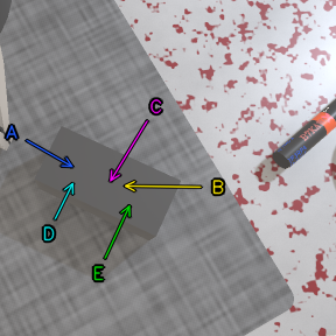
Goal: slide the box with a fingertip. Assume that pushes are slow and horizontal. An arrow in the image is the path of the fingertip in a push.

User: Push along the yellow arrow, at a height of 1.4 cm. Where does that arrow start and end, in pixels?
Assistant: From (200, 187) to (125, 186)

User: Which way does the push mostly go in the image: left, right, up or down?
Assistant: left

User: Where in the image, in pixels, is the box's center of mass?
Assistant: (106, 185)

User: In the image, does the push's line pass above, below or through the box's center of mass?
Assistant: Through it

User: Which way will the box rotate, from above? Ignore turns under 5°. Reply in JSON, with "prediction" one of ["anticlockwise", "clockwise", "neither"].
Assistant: {"prediction": "neither"}
